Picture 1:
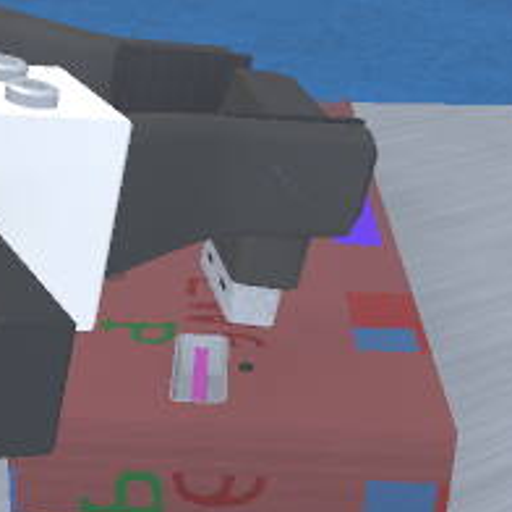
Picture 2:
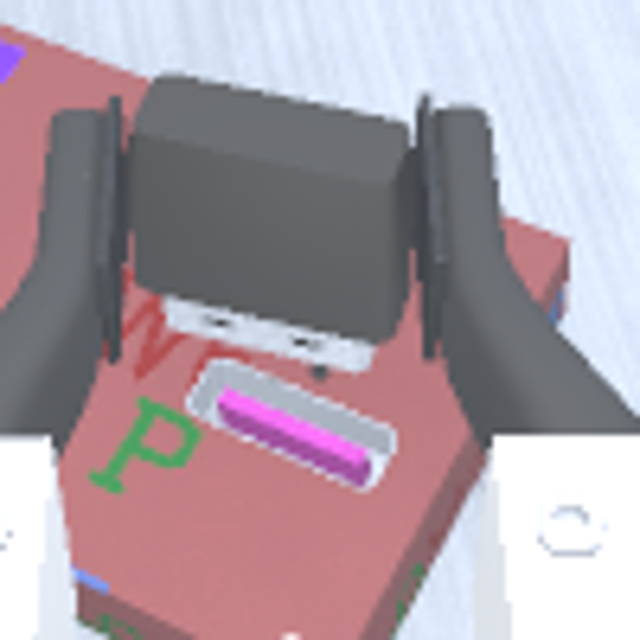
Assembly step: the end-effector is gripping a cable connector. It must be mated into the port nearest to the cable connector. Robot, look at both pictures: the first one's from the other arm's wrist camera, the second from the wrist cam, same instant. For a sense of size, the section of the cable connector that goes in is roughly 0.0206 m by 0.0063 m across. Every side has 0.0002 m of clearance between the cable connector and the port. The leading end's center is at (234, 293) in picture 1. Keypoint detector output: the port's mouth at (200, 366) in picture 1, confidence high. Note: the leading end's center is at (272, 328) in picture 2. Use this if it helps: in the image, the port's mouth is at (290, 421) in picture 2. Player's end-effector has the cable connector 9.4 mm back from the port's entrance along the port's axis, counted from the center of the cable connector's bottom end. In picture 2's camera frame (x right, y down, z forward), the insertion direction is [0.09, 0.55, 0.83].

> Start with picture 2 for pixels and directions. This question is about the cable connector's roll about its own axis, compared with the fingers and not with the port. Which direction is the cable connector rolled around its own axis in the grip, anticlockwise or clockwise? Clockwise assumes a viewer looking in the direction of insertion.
clockwise
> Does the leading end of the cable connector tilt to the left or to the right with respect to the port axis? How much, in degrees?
left, 6 degrees
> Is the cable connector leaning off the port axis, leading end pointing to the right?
no
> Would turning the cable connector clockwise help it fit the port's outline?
Yes.
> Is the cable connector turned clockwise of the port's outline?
No.
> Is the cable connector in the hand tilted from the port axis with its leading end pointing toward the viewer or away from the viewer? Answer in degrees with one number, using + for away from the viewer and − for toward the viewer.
-8
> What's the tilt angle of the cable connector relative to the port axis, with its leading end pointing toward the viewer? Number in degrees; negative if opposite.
8
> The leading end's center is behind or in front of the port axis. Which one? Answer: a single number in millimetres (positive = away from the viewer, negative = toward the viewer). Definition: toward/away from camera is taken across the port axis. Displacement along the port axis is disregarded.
5.5
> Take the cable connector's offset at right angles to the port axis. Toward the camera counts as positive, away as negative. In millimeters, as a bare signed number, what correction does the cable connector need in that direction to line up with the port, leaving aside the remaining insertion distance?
5.5
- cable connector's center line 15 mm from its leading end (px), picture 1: (260, 187)
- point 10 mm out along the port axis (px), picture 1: (202, 298)
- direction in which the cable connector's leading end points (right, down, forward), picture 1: [-0.18, 0.87, 0.46]
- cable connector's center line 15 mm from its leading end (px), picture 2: (271, 223)
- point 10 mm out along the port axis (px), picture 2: (282, 372)
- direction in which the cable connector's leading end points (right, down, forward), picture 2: [0.00, 0.67, 0.74]
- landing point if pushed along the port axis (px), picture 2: (280, 375)
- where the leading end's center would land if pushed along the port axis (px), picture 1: (231, 357)
